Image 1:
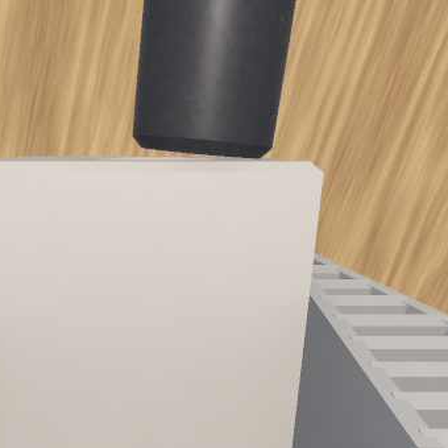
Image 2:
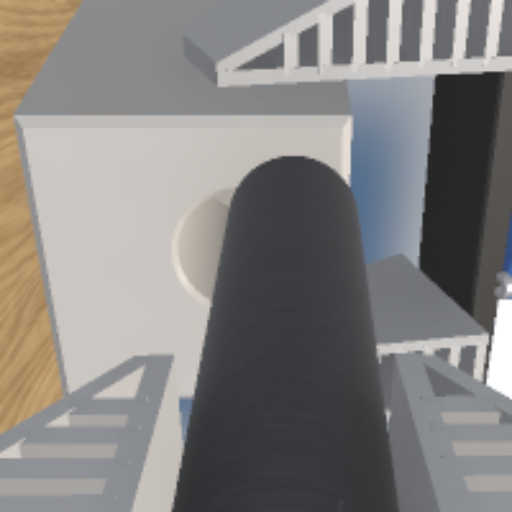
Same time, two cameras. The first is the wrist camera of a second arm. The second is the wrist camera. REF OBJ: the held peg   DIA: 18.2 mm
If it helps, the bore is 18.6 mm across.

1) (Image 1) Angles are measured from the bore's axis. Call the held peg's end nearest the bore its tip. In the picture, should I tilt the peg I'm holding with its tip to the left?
No
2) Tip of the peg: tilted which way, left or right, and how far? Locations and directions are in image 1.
5° to the left
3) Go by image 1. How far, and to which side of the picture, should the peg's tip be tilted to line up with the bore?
5° to the right
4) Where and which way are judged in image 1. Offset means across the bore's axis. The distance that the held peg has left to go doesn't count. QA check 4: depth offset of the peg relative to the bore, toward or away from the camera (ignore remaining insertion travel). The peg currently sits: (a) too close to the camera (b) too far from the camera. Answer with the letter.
a
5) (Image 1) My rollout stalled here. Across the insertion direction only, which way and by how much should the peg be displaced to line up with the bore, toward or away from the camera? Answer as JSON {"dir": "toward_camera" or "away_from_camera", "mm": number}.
{"dir": "away_from_camera", "mm": 7.0}
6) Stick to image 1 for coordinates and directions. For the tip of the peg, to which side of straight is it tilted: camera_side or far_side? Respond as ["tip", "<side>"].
["tip", "camera_side"]
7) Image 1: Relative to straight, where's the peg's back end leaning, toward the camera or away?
It's leaning away from the camera.
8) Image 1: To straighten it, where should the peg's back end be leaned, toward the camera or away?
It should be leaned toward the camera.
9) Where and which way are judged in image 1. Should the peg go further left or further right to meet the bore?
left
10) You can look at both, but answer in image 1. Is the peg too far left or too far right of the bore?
right
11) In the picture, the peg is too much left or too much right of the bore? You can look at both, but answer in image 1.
Too much right
